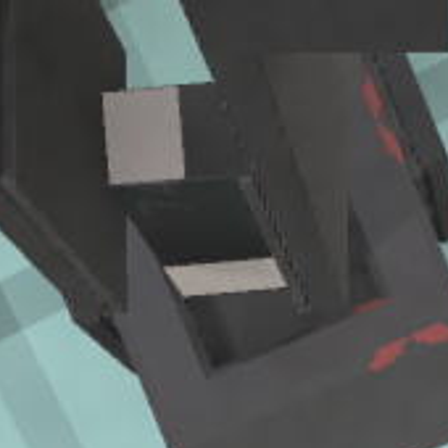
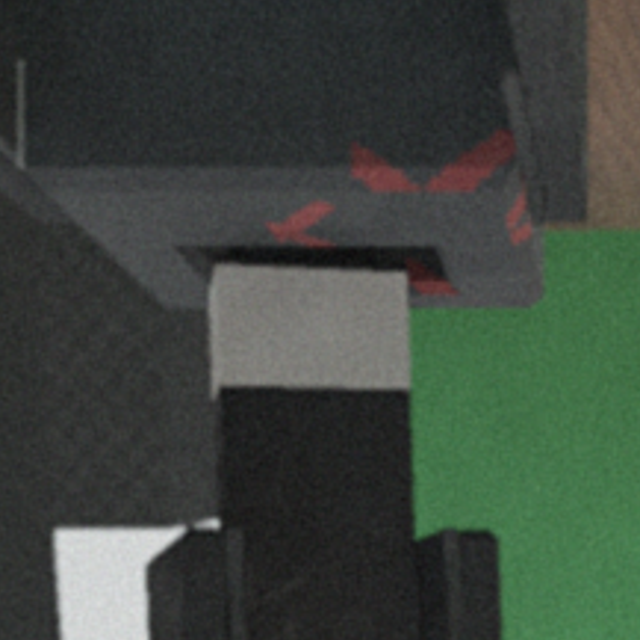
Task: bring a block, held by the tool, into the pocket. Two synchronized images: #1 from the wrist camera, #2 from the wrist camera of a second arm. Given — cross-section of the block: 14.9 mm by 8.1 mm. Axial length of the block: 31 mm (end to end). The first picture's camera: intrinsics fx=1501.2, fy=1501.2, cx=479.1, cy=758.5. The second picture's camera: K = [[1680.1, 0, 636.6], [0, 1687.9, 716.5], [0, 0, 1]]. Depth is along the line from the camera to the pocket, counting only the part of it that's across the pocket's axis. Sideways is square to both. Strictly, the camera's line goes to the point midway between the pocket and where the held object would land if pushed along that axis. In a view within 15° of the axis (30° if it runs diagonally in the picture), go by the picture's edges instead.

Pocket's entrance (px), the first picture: (272, 276)
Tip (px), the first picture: (252, 253)
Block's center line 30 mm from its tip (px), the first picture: (193, 135)
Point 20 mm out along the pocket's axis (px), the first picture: (229, 205)
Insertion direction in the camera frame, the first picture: [0.06, 0.00, 1.00]
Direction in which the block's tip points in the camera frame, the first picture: [0.01, -0.01, 1.00]
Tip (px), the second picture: (306, 271)
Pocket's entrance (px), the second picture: (324, 271)
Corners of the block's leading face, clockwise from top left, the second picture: (215, 253), (406, 262), (389, 287), (208, 279)
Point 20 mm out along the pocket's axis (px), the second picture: (323, 514)
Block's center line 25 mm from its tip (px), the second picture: (317, 581)
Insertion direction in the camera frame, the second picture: [0.00, -1.00, 0.02]
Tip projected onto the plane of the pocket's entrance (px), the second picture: (306, 262)
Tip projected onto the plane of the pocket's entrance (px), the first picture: (254, 256)
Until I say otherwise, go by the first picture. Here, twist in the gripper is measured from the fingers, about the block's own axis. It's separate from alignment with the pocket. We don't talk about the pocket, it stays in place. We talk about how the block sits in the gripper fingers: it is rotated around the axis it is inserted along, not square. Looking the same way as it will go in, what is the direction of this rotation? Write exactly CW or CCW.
CCW
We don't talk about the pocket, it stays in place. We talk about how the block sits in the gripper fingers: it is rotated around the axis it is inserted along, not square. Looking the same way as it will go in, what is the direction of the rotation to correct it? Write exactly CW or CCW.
CW
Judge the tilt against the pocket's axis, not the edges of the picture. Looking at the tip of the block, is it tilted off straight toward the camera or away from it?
Away
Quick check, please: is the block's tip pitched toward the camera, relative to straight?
No
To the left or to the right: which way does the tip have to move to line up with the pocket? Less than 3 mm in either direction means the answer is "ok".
ok
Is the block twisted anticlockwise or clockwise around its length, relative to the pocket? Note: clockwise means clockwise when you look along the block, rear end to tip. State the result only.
Clockwise
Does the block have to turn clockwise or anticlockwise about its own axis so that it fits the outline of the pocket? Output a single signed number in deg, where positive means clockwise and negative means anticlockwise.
-18
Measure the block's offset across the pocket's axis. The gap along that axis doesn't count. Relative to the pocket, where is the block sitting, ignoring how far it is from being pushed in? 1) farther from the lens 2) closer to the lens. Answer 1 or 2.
1
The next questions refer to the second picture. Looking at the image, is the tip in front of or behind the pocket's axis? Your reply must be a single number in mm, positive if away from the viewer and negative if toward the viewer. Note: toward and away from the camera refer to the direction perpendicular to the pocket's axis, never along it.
-2.5
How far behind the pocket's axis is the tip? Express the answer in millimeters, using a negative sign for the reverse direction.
-2.5
